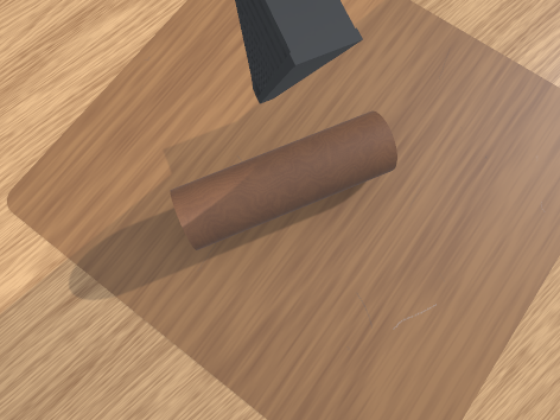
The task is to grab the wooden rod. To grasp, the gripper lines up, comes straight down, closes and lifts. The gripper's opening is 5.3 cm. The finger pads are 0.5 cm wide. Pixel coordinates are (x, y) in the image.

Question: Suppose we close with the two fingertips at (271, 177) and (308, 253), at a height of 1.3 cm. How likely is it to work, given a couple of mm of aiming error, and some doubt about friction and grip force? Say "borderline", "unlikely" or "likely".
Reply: unlikely
